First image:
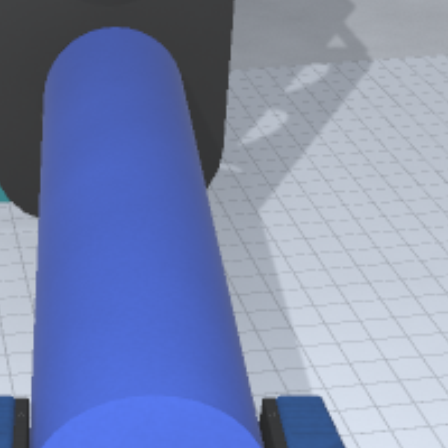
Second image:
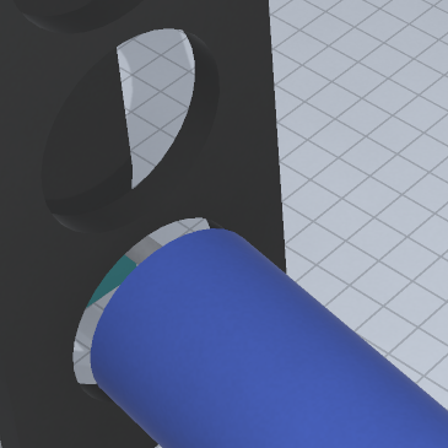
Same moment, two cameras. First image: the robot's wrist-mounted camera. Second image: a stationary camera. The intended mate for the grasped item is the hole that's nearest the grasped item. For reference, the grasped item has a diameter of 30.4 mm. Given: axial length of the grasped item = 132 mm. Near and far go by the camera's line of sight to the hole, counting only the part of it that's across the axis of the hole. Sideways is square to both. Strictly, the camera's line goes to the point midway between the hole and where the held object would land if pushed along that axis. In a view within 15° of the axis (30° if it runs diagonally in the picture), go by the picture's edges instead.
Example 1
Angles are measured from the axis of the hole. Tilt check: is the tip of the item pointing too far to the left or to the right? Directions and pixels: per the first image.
right
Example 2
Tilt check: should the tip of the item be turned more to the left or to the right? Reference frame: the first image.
left
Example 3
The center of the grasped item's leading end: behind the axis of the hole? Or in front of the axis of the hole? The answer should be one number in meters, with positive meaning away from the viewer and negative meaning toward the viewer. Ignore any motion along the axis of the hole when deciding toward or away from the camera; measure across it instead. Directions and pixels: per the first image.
-0.002
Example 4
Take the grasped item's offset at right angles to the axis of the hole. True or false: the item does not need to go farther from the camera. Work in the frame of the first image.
False
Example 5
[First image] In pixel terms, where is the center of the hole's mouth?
(110, 101)
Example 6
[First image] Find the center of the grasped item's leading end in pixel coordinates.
(113, 99)
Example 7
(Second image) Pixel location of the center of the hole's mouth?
(157, 310)
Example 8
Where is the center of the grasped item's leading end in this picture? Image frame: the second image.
(175, 315)
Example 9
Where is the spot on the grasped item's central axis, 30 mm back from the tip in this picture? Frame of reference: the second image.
(304, 431)
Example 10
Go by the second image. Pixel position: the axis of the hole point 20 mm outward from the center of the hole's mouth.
(248, 379)
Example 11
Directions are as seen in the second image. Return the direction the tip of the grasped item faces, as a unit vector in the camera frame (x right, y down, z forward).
[-0.69, -0.50, 0.53]
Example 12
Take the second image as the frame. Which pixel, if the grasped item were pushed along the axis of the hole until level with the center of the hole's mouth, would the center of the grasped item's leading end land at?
(156, 301)
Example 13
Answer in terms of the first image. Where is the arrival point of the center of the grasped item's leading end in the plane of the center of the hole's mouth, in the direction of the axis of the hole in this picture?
(111, 91)
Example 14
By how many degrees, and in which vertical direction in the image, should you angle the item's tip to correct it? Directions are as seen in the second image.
4° down
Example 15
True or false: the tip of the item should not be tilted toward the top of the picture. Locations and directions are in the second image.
True
